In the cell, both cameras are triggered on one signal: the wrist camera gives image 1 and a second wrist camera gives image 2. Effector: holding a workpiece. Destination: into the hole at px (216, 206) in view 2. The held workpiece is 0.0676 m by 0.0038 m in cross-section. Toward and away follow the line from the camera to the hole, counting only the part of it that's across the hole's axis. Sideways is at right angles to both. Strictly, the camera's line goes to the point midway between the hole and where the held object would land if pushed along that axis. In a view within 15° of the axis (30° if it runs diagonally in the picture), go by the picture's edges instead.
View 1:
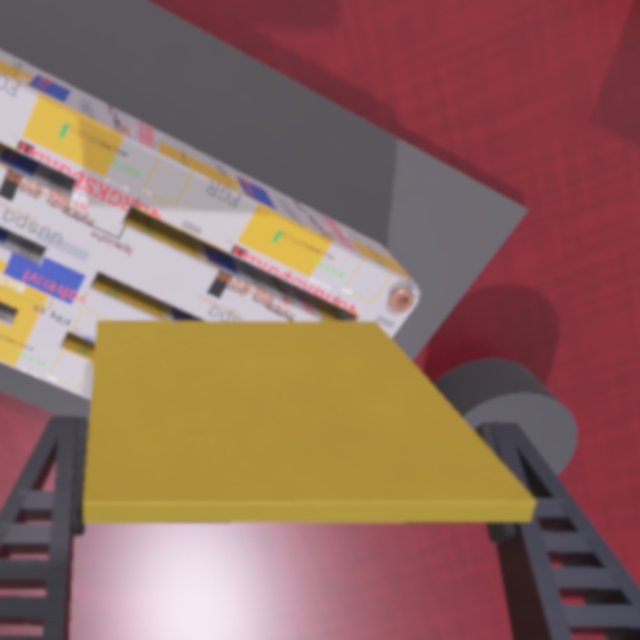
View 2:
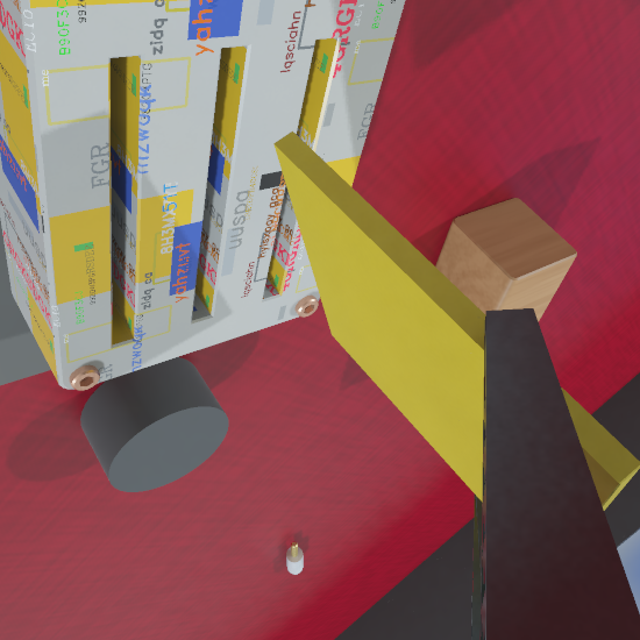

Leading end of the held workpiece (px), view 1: (236, 327)
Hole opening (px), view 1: (207, 331)
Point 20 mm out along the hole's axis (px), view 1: (214, 367)
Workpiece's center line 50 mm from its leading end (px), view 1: (278, 433)
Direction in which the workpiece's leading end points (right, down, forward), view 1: [-0.02, -0.41, 0.91]
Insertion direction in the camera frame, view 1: [0.01, -0.46, 0.89]
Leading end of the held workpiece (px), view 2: (315, 253)
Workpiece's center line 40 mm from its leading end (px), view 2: (446, 390)
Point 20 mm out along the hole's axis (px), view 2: (265, 268)
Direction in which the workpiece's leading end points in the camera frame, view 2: [-0.61, -0.68, 0.41]
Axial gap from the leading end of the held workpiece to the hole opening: 20.0 mm
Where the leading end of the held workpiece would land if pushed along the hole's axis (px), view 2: (266, 193)
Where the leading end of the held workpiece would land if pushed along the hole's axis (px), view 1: (227, 295)
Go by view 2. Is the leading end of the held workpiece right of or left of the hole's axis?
Right
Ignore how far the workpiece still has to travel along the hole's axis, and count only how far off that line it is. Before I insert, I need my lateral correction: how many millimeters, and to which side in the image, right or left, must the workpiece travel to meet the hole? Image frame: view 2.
9.8 mm, left
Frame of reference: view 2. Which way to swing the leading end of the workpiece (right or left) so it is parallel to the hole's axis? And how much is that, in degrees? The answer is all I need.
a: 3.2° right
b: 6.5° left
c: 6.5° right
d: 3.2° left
a
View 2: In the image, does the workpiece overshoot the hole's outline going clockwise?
No.
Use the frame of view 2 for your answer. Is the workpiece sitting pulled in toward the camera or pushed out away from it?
Pushed out away from the camera, 6.8 mm.
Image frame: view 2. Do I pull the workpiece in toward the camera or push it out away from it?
Pull it in toward the camera, 6.8 mm.
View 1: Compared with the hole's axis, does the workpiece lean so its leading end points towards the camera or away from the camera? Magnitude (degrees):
Away, 3.0°
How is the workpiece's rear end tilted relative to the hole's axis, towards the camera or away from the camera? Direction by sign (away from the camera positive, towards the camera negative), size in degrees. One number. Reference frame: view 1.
-3.0
